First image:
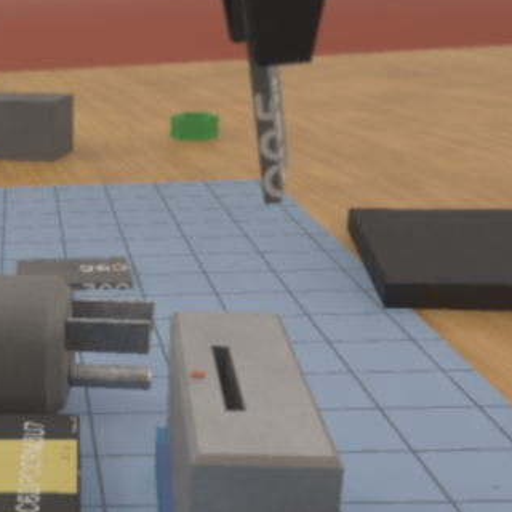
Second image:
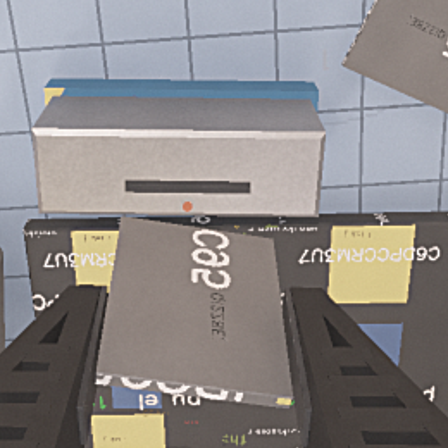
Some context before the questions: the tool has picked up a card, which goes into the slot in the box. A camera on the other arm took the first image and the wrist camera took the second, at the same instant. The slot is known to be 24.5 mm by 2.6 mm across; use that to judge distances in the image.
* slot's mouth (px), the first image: [227, 376]
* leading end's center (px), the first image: [277, 180]
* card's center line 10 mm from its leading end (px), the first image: [269, 103]
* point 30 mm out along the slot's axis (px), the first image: [239, 166]
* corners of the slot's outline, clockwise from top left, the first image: [210, 345], [228, 346], [246, 411], [225, 410]
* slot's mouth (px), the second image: [187, 187]
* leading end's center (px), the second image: [196, 232]
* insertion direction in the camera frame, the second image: [0.00, -0.41, 0.91]
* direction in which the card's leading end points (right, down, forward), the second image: [0.01, -0.56, 0.83]
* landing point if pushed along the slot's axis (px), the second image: [197, 164]
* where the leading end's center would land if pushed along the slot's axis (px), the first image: [262, 381]
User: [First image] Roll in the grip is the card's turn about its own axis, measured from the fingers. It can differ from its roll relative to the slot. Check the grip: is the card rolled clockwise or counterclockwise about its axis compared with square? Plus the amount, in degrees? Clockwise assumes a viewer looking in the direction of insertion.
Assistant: 10° clockwise
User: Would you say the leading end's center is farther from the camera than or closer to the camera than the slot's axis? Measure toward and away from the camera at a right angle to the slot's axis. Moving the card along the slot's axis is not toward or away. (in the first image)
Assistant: closer
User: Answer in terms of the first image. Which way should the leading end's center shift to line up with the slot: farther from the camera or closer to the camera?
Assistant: farther
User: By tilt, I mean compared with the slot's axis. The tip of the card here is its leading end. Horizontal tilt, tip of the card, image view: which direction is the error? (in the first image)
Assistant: Right
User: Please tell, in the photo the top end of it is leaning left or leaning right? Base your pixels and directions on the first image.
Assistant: left
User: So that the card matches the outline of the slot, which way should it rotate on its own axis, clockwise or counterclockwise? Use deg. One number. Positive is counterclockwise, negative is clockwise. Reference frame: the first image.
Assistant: +10
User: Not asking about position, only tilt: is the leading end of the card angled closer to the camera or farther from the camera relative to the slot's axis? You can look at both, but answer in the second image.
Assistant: closer
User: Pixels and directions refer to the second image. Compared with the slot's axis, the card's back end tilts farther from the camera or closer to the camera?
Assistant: farther
